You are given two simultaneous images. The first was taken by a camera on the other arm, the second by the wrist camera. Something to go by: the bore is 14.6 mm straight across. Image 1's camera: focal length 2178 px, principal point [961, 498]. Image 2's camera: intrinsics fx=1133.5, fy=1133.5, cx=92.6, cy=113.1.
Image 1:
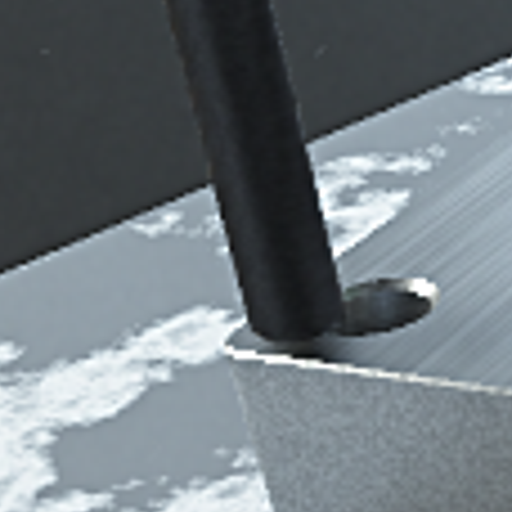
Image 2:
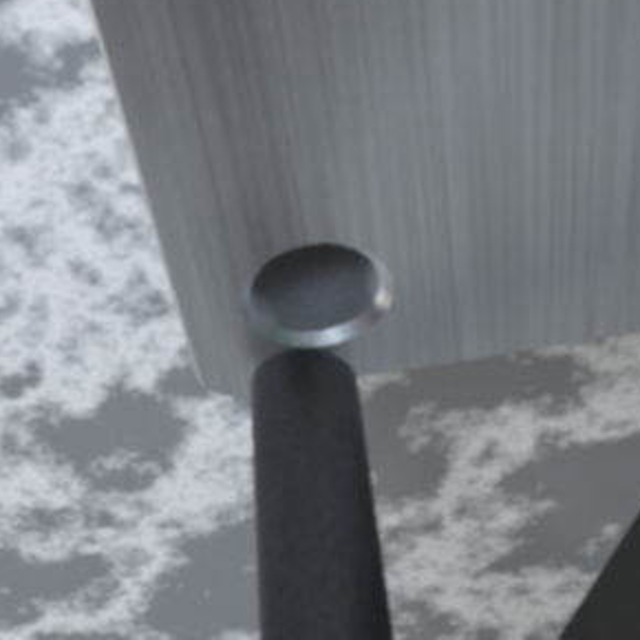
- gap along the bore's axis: 1.8 mm
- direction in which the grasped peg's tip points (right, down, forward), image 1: [0.11, 0.90, 0.41]
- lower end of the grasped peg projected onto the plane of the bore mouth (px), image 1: [304, 342]
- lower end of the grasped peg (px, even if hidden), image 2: [302, 377]
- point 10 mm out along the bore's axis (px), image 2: [332, 368]
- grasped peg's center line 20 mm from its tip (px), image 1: [263, 181]
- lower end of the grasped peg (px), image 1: [301, 330]
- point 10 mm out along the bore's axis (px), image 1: [359, 238]
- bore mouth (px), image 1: [376, 306]
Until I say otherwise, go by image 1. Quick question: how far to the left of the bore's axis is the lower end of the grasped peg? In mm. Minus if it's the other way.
10.0
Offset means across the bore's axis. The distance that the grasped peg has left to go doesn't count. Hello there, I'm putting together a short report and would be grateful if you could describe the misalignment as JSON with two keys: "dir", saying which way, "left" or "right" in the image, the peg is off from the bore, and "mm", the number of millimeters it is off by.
{"dir": "left", "mm": 10.0}
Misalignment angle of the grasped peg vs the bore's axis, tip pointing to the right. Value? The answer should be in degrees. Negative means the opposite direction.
-1
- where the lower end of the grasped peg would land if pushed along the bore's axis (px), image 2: [300, 364]
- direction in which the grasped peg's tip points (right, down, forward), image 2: [0.09, -0.55, 0.83]
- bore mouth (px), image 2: [316, 297]
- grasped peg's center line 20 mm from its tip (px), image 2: [315, 521]
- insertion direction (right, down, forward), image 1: [0.08, 0.84, 0.53]
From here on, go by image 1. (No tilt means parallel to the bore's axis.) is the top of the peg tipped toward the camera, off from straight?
no
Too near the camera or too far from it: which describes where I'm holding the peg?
Too near the camera.
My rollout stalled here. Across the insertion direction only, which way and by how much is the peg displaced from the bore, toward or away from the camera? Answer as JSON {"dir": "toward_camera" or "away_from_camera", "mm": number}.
{"dir": "toward_camera", "mm": 6.2}
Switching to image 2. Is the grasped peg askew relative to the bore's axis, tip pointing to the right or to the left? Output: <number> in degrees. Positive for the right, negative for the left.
4
